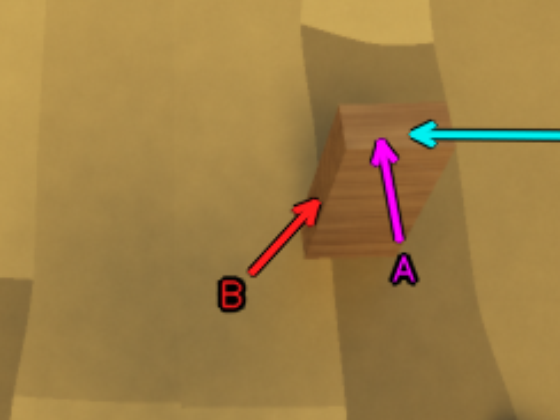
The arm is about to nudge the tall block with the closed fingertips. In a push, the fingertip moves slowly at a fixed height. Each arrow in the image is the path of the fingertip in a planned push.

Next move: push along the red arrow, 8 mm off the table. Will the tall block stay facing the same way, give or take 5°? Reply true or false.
false
